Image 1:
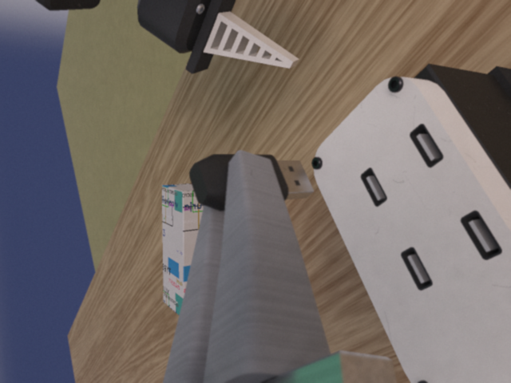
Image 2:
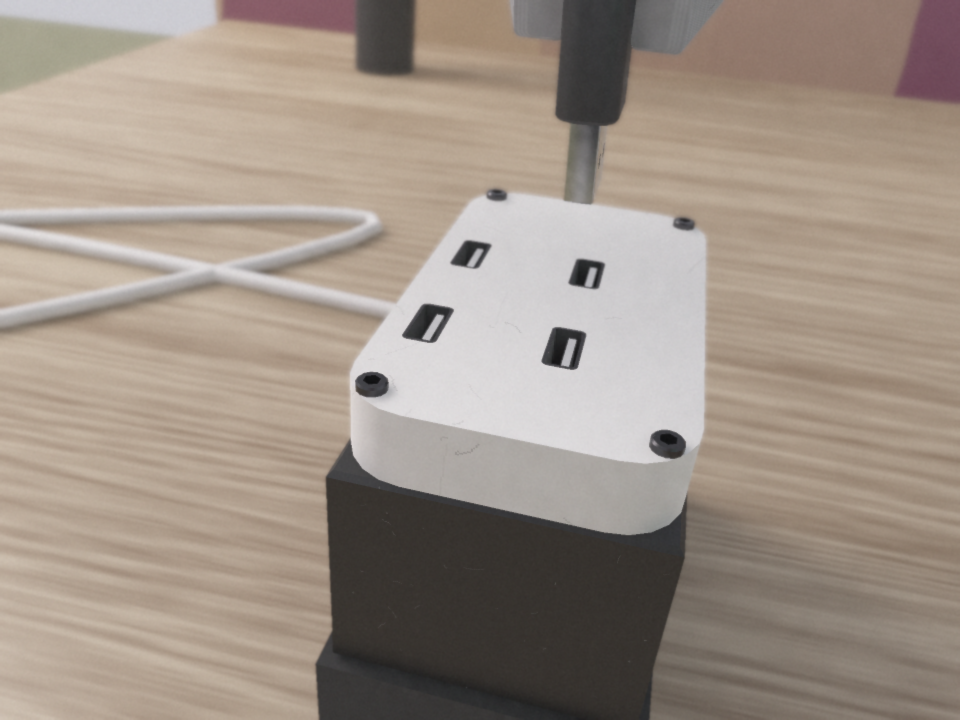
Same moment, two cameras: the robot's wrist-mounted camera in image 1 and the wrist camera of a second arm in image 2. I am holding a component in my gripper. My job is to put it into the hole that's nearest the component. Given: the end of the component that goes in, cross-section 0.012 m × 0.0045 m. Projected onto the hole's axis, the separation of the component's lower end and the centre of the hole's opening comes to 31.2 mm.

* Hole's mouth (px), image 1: [373, 187]
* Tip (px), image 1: [303, 179]
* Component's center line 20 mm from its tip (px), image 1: [253, 181]
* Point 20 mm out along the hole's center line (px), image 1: [333, 190]
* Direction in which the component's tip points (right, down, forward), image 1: [0.80, -0.05, 0.59]
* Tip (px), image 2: [582, 190]
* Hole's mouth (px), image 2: [564, 347]
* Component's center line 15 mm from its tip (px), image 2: [592, 90]
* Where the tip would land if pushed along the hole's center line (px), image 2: [558, 361]
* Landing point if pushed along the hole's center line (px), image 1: [368, 175]
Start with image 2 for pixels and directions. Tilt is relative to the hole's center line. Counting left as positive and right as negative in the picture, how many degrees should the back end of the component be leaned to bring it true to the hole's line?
-2°
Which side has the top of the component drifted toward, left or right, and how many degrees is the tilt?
Left, 2°
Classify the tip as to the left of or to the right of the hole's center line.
Left
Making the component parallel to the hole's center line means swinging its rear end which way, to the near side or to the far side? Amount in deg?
0°
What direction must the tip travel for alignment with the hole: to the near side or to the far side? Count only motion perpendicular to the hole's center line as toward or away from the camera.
Far side
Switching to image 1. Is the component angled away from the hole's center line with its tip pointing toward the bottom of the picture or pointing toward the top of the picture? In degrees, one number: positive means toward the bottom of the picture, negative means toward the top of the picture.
1
